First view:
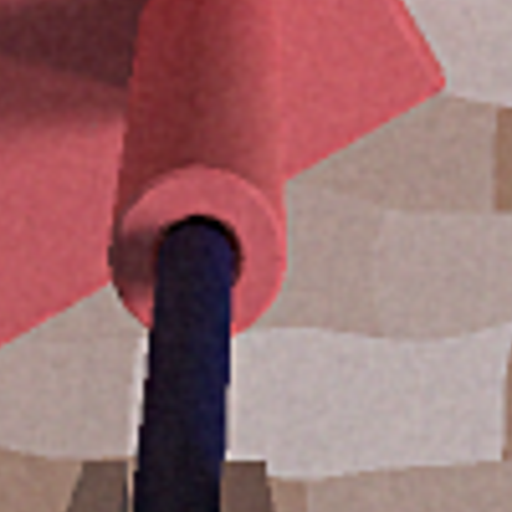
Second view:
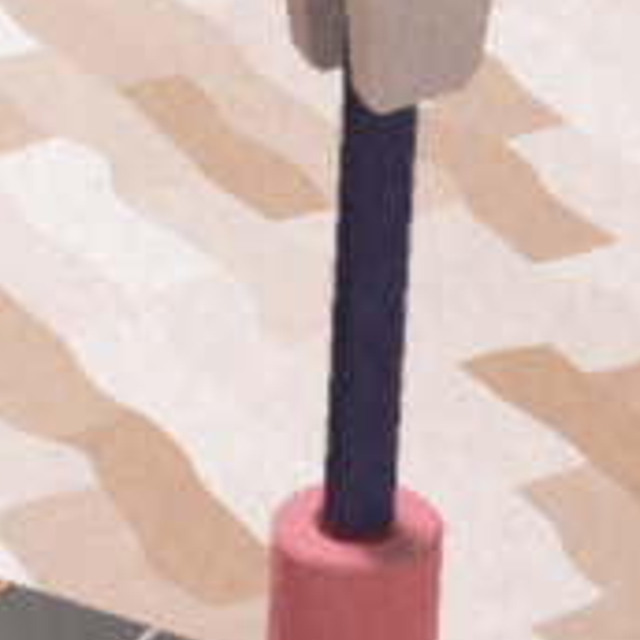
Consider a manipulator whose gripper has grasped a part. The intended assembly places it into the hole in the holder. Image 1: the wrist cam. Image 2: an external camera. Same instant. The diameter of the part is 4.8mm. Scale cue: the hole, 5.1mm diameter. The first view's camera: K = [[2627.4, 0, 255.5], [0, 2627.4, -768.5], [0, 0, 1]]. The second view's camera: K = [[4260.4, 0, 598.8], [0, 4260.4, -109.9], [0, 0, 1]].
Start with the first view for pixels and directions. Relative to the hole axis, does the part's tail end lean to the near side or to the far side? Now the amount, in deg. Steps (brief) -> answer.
If it were straight, the part would be seen about 23° from end-on
It's seen about 23° from end-on
Its tail end leans 23 - 23 = 0°
Answer: 0°
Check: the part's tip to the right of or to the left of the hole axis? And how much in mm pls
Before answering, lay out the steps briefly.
Tip at (196, 259), hole at (197, 258)
Gap along the axis ≈ 0.2 mm
Pushed straight in, it lands at (196, 258)
Its miss has a component of 1.1 px left
Scale that way ≈ 15.82 px/mm
Offset = 1.1 / 15.82 = 0.1 mm
Answer: Left, 0.1 mm
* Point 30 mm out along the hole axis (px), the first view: (184, 495)
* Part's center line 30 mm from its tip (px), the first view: (178, 498)
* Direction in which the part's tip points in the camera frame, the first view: [0.01, -0.02, 1.00]
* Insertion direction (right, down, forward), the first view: [0.00, -0.02, 1.00]
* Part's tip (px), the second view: (358, 519)
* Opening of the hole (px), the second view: (357, 520)
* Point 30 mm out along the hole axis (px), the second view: (376, 109)
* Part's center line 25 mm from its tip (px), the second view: (376, 180)
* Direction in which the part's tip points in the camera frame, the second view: [-0.07, 0.91, 0.41]
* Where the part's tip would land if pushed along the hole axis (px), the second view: (358, 521)
